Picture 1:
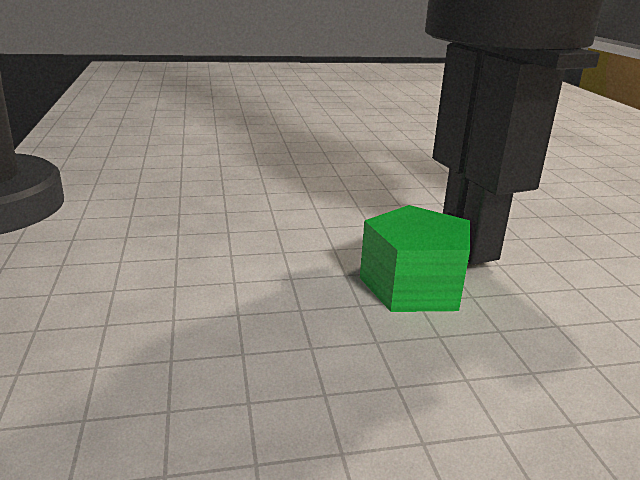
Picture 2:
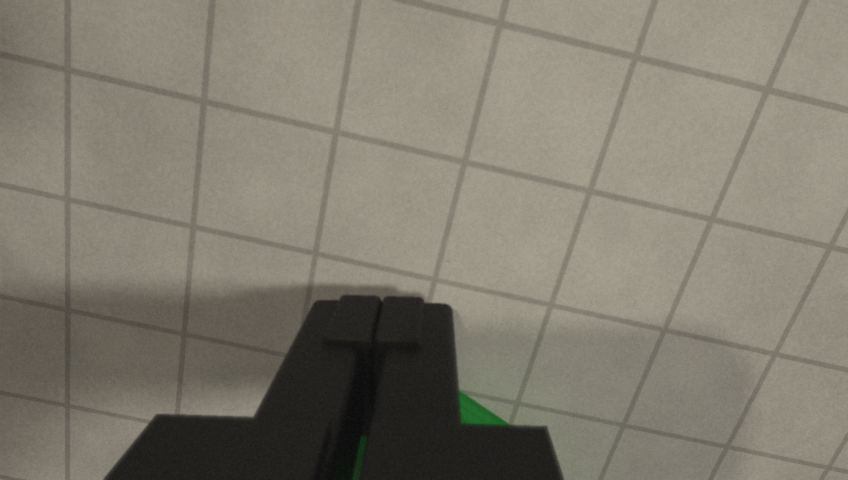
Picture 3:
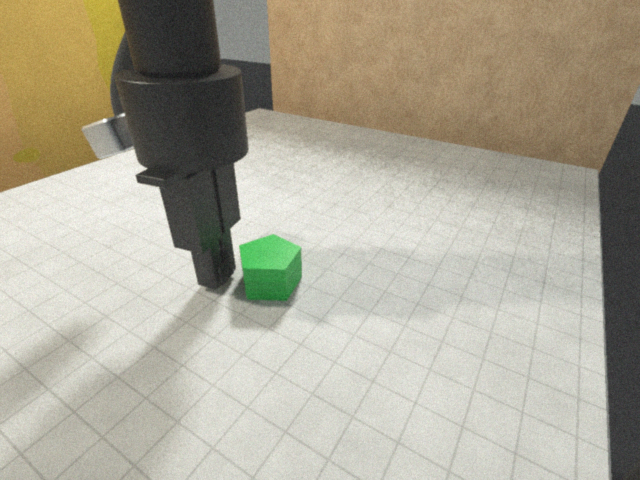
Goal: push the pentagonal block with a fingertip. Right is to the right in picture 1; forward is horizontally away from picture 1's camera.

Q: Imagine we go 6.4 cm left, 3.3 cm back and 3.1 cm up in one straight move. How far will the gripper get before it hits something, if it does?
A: About 0.6 cm
